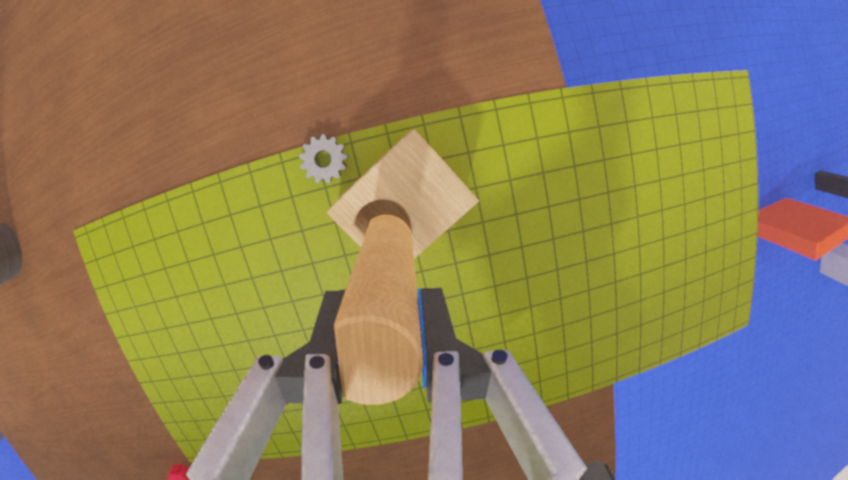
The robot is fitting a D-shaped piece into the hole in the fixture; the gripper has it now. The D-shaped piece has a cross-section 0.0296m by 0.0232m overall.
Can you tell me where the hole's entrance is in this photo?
(382, 228)

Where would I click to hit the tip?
(386, 239)

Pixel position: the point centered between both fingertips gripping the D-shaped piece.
(384, 303)

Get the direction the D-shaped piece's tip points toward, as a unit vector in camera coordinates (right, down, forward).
[-0.05, -0.27, 0.96]

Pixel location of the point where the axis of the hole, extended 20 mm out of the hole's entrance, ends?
(380, 237)

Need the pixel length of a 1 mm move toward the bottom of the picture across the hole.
1.7

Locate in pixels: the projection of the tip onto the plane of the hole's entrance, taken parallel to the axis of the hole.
(386, 236)

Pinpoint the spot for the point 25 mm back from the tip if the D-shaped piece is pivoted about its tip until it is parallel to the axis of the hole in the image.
(384, 253)

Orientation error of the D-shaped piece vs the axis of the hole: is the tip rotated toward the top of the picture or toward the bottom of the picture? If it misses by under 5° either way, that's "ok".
ok

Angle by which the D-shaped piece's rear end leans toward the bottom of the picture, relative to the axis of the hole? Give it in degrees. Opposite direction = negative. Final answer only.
-0.4

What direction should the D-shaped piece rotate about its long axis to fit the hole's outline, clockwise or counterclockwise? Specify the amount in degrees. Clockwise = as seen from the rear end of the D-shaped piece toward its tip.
41.7° counterclockwise

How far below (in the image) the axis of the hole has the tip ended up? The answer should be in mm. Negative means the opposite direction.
5.4
